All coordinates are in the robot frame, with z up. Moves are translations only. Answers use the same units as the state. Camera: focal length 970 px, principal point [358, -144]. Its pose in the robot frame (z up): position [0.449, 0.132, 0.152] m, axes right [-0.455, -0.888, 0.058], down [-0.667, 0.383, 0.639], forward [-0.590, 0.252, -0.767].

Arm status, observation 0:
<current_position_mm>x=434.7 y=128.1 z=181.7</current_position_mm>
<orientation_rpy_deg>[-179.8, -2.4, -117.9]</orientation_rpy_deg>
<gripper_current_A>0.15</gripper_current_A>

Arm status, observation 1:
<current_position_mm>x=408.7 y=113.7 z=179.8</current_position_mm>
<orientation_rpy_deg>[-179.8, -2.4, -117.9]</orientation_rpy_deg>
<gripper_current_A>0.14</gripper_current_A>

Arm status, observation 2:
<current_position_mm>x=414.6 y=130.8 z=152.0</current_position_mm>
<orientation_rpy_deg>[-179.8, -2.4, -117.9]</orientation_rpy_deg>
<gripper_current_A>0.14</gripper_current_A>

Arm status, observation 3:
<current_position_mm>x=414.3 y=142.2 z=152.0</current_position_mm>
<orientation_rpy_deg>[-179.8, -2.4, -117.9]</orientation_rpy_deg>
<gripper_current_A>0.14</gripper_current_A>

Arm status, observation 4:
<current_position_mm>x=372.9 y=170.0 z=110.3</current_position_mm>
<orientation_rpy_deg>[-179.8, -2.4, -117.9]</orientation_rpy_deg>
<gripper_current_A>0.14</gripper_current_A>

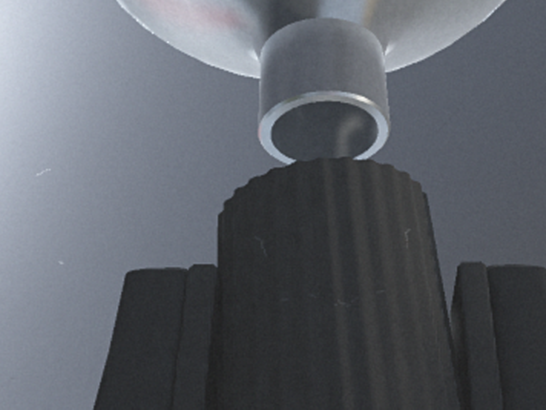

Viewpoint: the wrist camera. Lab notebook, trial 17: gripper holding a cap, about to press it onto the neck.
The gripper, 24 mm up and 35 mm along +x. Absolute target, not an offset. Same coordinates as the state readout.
x=407.9 y=170.0 z=134.3

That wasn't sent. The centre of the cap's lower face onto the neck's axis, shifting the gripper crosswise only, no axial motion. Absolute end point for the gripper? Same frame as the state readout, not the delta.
x=373.3 y=169.4 z=110.3

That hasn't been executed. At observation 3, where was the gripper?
x=414.3 y=142.2 z=152.0
